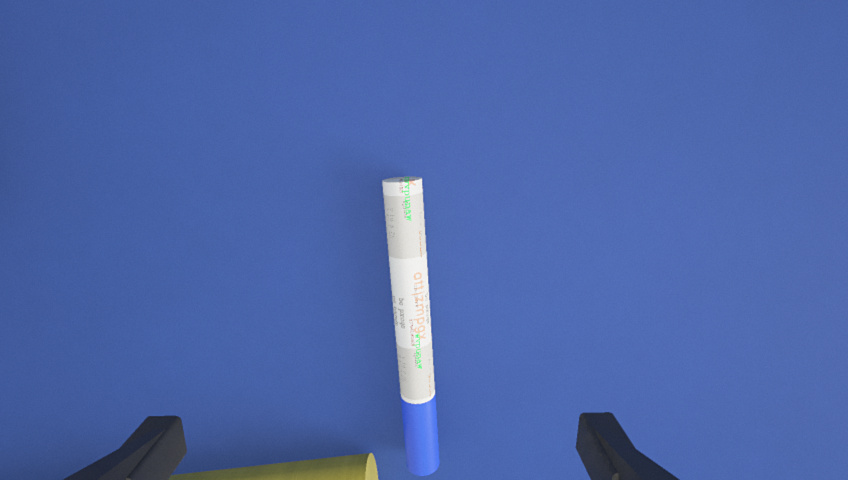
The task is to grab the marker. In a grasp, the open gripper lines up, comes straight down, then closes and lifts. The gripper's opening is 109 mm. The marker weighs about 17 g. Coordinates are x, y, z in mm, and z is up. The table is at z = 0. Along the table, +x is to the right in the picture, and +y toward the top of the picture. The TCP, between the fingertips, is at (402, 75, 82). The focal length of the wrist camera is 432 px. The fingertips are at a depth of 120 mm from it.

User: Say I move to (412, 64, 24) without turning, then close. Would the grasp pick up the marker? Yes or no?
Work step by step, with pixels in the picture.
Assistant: Open fingertips: (285, 355) and (548, 354)
Their height above the table: 24 mm
Way in: clear.
Between the pads: nothing. They close 8 mm short of it.
Answer: No

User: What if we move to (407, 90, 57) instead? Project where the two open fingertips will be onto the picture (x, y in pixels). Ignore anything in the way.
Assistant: (233, 341) and (571, 339)

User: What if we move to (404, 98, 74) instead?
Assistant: (193, 344) and (580, 342)
